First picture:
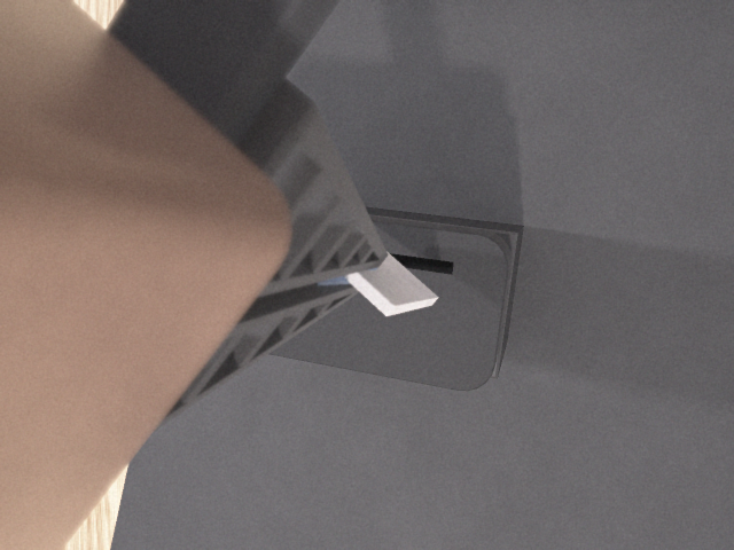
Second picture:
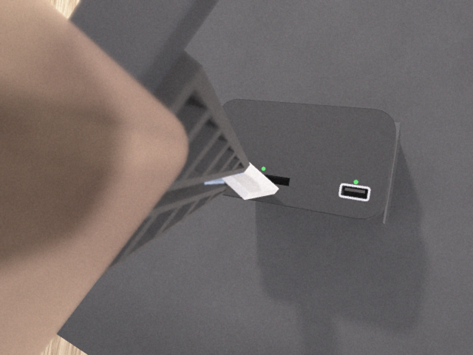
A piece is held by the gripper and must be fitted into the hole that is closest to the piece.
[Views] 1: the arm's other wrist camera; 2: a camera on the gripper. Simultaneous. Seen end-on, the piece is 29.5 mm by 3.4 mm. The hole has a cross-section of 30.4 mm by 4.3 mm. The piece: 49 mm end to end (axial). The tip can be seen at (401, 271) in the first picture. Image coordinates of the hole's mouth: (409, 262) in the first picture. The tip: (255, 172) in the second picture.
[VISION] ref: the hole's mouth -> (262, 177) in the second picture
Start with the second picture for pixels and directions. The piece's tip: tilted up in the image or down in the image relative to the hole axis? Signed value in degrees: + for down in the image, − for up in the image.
-5
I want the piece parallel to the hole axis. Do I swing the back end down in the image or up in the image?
Up
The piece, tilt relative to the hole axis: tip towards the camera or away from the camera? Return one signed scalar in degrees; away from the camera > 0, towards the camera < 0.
5
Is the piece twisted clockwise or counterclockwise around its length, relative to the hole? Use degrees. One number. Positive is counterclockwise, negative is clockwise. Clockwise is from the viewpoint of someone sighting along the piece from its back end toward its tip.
-32
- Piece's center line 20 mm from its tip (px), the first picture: (383, 271)
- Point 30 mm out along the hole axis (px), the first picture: (387, 272)
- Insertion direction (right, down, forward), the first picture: [0.27, -0.11, 0.96]
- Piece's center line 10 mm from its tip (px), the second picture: (249, 171)
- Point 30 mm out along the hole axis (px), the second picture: (241, 171)
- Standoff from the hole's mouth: 11 mm
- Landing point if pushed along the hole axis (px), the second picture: (262, 174)
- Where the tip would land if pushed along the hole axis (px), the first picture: (409, 267)
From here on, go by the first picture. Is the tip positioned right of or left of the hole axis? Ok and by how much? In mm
0 mm
